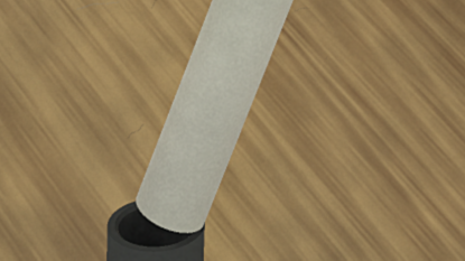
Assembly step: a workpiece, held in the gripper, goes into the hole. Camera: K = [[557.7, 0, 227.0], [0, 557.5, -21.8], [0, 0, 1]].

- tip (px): (170, 209)
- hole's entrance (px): (156, 222)
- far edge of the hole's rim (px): (157, 202)
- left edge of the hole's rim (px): (118, 223)
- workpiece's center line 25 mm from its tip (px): (204, 121)
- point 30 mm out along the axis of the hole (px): (159, 111)
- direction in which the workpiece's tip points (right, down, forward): [-0.36, 0.93, 0.08]
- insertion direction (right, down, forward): [-0.04, 0.99, 0.12]
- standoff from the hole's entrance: 4.5 mm
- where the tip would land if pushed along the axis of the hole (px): (170, 225)
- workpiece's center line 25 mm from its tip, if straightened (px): (172, 116)
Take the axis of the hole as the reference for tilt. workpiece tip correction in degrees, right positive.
19
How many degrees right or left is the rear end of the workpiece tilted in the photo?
19° right.
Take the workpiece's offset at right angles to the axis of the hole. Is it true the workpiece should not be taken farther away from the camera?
No
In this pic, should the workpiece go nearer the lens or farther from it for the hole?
Farther
